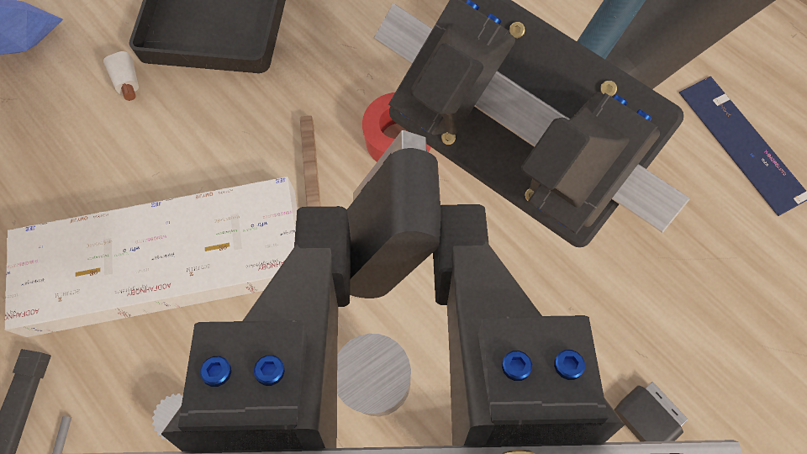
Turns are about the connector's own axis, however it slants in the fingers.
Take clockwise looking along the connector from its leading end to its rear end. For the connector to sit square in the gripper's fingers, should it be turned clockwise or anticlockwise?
clockwise
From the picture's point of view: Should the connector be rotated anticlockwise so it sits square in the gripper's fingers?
yes
